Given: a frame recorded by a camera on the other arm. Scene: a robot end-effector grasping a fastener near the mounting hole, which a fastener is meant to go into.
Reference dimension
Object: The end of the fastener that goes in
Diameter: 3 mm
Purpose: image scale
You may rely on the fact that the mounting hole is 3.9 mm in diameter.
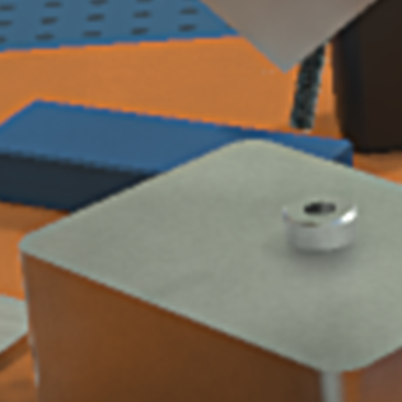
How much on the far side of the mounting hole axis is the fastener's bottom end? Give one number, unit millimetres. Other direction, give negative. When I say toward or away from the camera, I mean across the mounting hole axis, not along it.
-0.2
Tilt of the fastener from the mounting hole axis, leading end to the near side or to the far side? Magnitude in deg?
4° to the near side
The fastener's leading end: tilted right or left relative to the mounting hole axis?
left
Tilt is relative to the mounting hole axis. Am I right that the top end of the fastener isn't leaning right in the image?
No
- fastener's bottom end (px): [300, 126]
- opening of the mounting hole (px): [319, 208]
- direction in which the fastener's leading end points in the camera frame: [-0.17, 0.92, 0.35]
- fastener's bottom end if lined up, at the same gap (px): [313, 125]
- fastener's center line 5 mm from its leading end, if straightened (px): [297, 86]
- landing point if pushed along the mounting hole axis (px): [306, 210]
